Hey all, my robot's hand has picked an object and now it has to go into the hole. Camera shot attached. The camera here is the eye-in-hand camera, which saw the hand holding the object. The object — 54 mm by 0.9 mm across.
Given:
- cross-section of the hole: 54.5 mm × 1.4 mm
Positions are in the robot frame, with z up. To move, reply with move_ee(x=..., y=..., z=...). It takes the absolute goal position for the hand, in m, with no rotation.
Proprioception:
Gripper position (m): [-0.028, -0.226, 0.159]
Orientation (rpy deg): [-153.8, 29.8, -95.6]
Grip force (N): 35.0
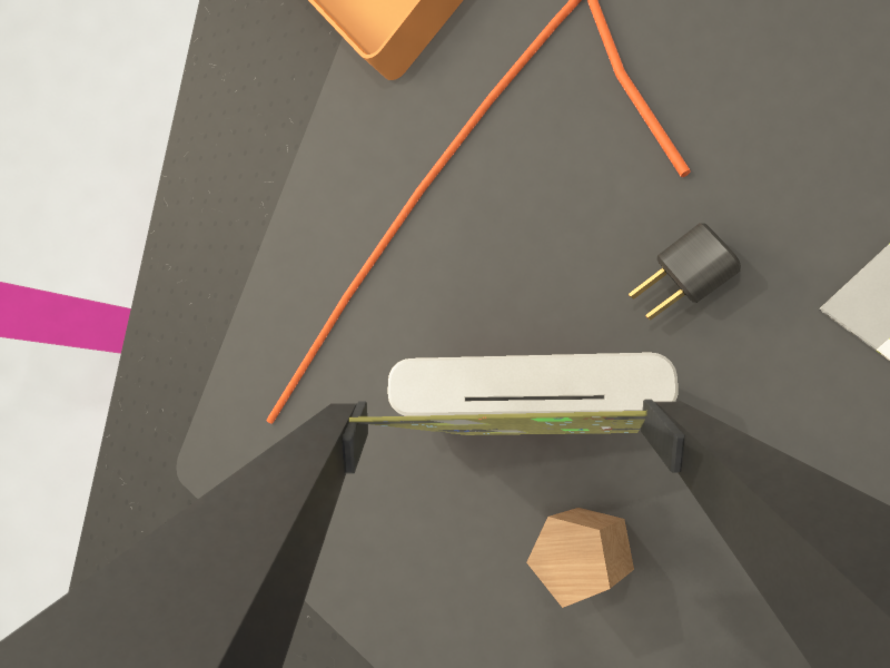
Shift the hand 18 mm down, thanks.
move_ee(x=-0.028, y=-0.226, z=0.141)
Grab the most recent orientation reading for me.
[-153.8, 29.8, -95.6]
